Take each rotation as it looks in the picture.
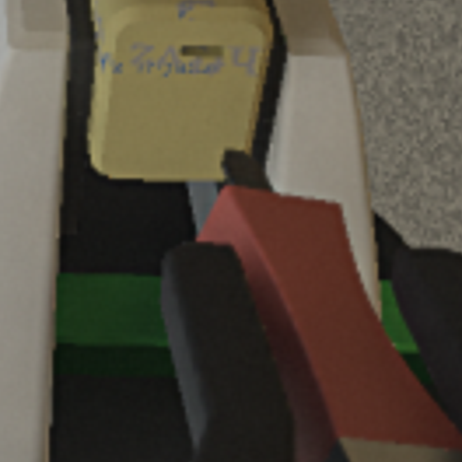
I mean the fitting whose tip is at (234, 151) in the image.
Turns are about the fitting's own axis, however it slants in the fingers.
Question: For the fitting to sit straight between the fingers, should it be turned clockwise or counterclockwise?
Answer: Counterclockwise
